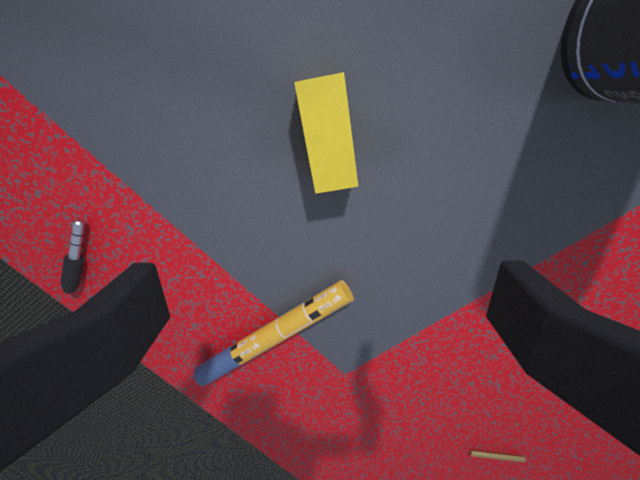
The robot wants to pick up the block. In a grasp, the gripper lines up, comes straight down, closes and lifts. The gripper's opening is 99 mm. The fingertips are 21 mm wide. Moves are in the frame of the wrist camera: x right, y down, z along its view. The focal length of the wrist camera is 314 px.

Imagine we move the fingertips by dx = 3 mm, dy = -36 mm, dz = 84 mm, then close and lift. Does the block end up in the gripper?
No

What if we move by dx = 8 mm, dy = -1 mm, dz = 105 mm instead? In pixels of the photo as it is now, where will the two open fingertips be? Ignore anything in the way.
(257, 263) and (414, 262)

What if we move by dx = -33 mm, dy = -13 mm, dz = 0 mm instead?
(56, 249) and (383, 247)

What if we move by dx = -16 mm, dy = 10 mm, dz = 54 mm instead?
(185, 295) and (395, 294)

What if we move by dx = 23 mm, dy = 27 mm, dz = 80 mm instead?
(275, 316) and (454, 316)
